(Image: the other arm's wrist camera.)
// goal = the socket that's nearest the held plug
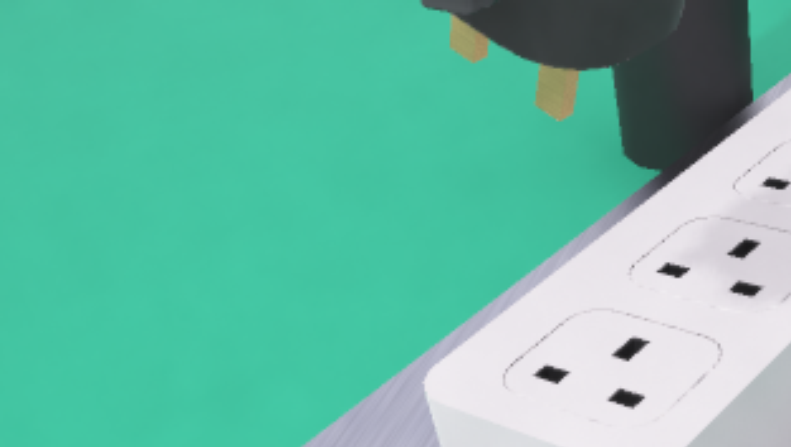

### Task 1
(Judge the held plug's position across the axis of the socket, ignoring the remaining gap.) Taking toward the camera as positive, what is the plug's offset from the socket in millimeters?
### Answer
-4.1 mm
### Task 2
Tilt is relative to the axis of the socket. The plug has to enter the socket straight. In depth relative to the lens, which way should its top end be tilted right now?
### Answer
Away from the lens
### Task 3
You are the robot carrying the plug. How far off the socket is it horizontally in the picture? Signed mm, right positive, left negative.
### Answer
-4.5 mm
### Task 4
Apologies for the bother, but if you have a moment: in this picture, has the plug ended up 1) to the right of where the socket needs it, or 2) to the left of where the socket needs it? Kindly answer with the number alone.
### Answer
2
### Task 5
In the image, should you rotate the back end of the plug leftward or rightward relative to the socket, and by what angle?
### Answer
Leftward, 16°
